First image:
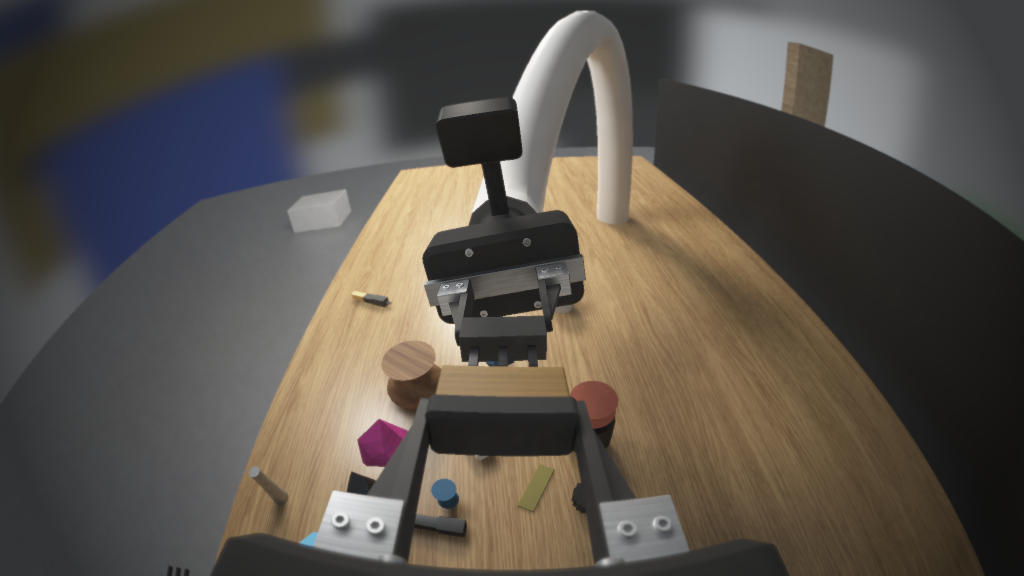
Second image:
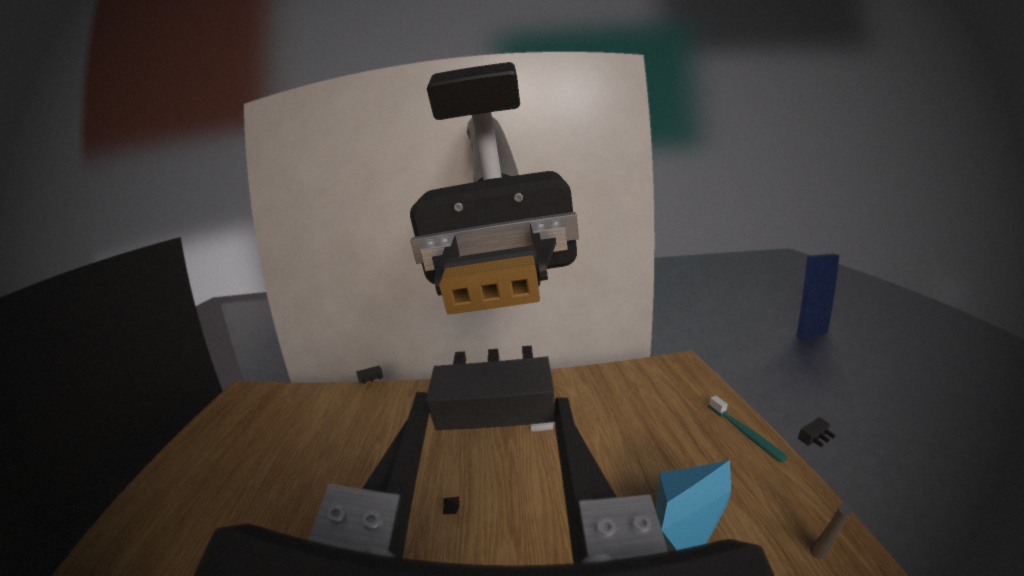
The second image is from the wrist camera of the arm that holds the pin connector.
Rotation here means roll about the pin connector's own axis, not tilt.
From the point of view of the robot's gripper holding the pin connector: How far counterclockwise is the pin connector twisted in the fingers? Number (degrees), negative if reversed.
9

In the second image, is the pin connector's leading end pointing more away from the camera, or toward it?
away

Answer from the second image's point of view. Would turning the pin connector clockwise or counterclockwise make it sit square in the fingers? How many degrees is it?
clockwise, 9 degrees
